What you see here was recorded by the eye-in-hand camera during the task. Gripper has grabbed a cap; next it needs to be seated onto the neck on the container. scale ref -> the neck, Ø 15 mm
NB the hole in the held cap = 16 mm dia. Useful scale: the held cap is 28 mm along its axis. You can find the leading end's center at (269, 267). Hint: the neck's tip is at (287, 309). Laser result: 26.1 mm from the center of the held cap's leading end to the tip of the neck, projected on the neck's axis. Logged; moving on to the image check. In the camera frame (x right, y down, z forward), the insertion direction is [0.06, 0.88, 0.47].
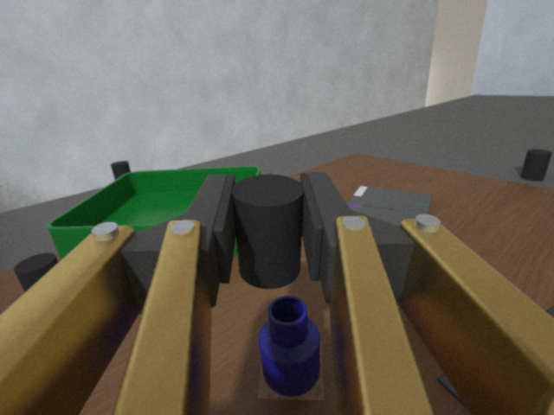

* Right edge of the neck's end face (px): (307, 307)
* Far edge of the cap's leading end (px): (268, 248)
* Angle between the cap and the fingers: 90°
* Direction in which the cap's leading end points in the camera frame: [0.01, 0.87, 0.50]
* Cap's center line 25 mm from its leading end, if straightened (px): (263, 197)
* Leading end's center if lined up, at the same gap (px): (283, 253)
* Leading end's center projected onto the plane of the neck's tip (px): (275, 324)
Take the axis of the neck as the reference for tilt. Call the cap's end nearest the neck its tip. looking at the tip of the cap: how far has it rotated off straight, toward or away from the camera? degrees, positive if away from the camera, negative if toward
+2°
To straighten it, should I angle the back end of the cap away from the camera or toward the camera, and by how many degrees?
Away from the camera, 2 degrees
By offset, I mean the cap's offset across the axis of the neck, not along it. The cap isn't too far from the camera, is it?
No, it isn't.
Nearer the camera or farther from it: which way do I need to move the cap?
Farther from it.
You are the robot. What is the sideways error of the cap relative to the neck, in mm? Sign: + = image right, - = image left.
-4.9 mm
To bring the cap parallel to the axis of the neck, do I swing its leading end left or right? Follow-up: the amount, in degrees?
Right, 3°
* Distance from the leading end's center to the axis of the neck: 8.2 mm
